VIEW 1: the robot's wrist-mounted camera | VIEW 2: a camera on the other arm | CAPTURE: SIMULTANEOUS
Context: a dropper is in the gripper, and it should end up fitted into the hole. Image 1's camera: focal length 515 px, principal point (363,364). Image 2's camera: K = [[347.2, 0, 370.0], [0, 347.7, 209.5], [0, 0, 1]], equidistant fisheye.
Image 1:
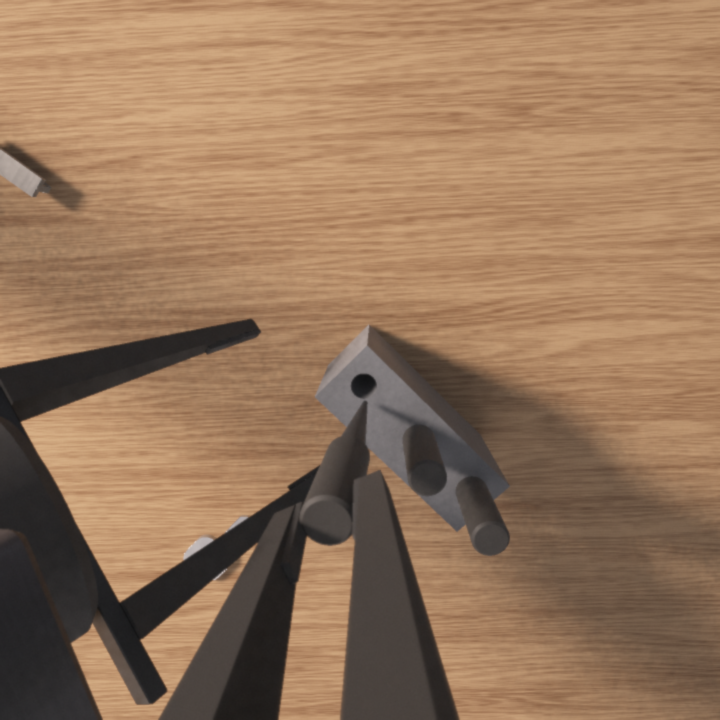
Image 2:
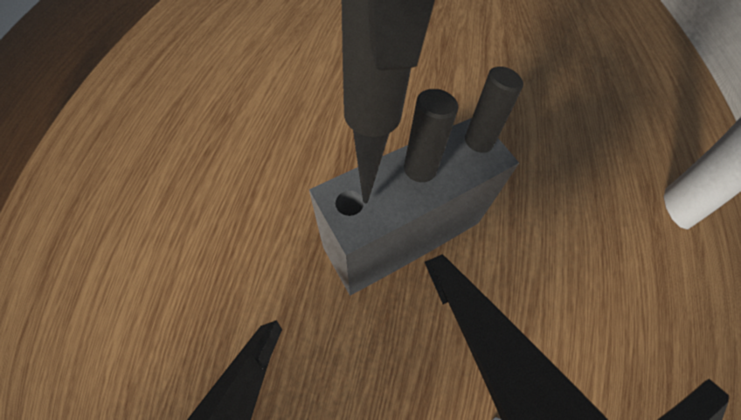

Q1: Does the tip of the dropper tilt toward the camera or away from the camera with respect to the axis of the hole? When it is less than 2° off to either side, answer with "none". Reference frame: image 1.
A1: toward
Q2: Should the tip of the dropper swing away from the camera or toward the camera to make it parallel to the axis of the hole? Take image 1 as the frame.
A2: away
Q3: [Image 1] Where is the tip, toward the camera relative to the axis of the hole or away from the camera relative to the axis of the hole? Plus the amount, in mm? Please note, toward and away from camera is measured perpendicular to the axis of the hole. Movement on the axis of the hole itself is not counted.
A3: away, 6.4 mm
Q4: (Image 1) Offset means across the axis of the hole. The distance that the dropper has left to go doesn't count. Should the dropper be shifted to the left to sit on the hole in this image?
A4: Yes
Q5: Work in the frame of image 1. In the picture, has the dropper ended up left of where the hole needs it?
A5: No
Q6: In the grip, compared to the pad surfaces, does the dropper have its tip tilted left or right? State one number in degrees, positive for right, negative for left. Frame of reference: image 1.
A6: 7
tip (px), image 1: (365,402)
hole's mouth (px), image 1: (363,386)
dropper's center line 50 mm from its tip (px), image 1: (350,449)
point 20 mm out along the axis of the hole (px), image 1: (362,398)
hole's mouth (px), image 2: (349,203)
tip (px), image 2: (365,200)
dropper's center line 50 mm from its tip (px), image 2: (371,125)
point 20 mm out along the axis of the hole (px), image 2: (348,176)
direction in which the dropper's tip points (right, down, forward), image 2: [-0.05, 0.38, 0.92]
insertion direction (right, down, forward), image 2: [-0.03, 0.46, 0.89]
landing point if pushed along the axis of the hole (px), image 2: (365,205)
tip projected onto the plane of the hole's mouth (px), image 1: (365,400)
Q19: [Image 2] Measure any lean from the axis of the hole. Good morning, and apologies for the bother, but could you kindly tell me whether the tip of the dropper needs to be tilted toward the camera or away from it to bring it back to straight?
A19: Toward
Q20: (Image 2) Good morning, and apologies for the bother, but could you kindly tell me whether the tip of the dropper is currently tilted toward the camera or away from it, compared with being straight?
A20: Away
